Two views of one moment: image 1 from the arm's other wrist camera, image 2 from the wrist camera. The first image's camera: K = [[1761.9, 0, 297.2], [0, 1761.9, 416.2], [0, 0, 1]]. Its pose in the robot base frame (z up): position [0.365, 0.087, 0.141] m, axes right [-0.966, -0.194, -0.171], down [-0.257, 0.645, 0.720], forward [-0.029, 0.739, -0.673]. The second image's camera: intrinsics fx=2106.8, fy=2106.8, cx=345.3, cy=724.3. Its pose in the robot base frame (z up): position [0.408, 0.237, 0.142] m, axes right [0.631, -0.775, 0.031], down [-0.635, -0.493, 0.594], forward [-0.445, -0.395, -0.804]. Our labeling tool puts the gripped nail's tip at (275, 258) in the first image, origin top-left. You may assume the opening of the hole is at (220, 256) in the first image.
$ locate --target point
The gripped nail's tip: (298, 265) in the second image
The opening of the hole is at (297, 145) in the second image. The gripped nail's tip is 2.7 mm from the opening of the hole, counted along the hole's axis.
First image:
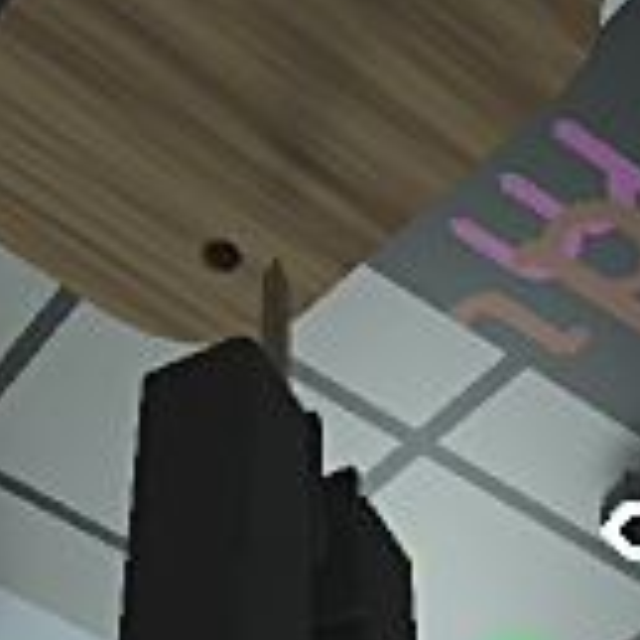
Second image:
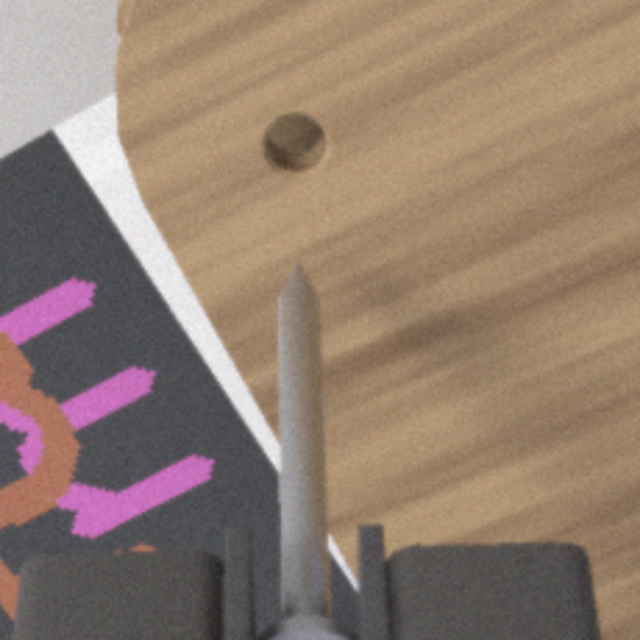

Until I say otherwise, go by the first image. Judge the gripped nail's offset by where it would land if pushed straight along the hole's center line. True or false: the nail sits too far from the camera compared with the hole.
False

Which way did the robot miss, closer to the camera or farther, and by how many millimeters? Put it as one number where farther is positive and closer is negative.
-4.3 mm

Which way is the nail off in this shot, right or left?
It's off to the right.

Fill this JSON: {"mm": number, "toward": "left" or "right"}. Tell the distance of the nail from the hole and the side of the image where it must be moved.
{"mm": 5.1, "toward": "left"}

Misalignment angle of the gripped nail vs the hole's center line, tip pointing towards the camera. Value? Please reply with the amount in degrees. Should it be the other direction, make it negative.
-7

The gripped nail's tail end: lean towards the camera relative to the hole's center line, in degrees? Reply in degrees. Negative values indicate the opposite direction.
+7

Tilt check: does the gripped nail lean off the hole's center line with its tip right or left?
left

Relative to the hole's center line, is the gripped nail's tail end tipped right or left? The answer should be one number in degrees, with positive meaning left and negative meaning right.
-9
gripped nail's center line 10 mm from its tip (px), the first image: (275, 324)
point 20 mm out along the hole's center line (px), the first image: (176, 403)
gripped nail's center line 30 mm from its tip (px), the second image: (306, 601)
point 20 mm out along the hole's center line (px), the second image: (301, 283)
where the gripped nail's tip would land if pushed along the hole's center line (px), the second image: (297, 247)
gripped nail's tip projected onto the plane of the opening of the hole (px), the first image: (280, 239)
